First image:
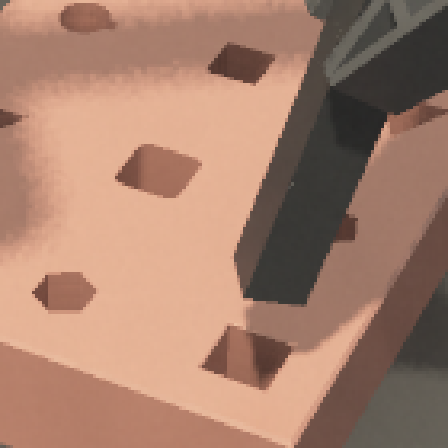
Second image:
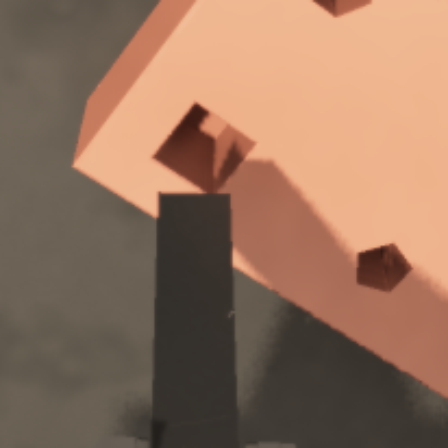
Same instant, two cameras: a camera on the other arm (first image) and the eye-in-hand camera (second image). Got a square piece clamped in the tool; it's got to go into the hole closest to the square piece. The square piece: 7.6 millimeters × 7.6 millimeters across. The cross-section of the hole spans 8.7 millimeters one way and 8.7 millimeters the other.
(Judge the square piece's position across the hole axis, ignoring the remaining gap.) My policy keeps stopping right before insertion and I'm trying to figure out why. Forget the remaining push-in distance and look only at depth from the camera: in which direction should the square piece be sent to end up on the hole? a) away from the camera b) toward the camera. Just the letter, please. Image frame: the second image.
b
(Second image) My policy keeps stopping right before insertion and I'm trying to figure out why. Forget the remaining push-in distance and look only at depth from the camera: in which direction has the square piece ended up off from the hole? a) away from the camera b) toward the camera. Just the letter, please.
a
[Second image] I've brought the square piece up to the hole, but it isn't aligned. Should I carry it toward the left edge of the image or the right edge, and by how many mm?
The right edge, 1.0 mm
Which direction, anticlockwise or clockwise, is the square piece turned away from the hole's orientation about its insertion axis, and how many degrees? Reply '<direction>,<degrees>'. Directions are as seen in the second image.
anticlockwise,33
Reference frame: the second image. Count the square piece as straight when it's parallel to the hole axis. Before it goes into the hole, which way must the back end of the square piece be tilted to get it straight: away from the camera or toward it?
The back end must be tilted 15° toward the camera.
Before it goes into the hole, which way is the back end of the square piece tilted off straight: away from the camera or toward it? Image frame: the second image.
The back end is tilted 15° away from the camera.
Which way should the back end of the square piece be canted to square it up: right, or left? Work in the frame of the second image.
It should be canted left.
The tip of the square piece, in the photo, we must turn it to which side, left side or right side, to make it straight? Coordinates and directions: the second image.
right
